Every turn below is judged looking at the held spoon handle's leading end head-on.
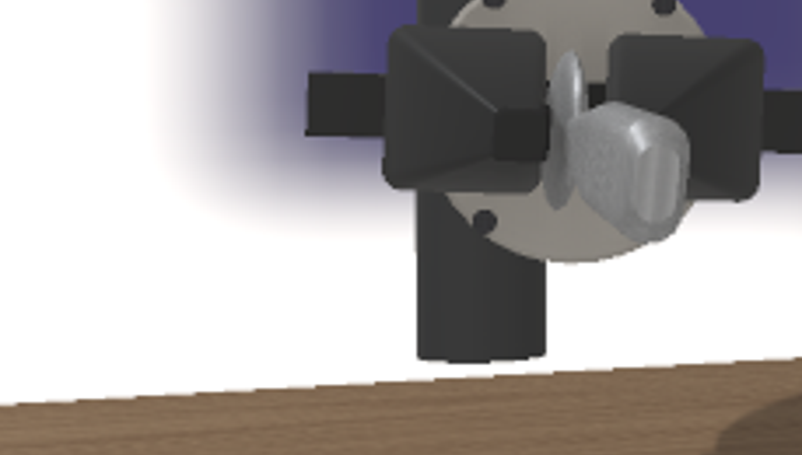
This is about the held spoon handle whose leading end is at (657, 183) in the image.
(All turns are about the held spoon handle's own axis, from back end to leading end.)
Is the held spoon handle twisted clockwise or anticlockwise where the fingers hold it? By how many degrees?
Clockwise, 4 degrees
